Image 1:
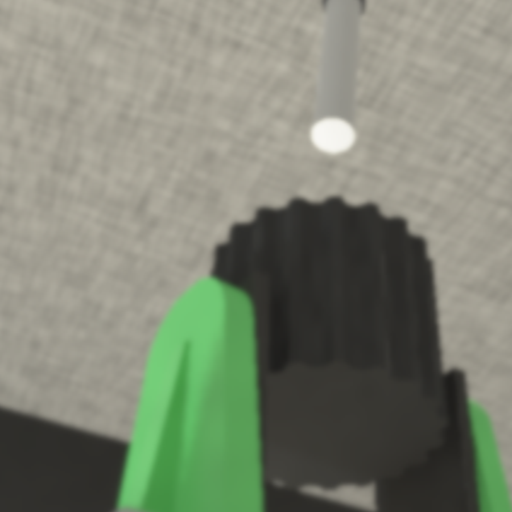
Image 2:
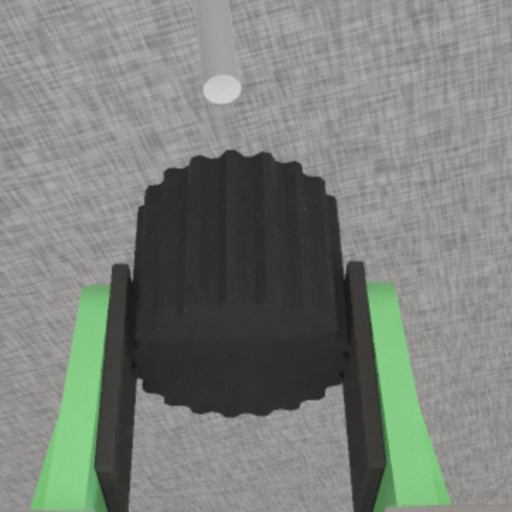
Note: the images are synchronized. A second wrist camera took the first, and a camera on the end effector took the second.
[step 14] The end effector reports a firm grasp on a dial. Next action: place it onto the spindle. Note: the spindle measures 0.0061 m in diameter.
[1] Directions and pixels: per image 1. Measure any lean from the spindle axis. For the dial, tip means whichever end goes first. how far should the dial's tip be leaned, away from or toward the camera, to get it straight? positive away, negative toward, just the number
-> +2.7°
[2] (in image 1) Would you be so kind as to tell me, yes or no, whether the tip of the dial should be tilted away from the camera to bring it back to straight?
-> Yes
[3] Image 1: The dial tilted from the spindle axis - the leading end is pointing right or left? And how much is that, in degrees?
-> left, 4.0°
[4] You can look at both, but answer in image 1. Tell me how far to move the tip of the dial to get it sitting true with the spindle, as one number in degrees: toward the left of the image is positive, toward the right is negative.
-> -4.0°
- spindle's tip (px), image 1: (333, 135)
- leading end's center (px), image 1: (322, 272)
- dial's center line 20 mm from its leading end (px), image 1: (323, 403)
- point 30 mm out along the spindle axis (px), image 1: (320, 288)
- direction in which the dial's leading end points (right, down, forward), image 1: [-0.01, -0.80, 0.60]
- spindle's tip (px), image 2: (222, 89)
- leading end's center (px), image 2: (238, 220)
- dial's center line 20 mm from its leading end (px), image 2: (239, 338)
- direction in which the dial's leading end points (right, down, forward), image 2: [-0.01, -0.80, 0.60]
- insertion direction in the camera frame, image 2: [-0.10, -0.80, 0.60]
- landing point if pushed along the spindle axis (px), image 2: (222, 90)
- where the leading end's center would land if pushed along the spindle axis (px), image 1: (333, 135)
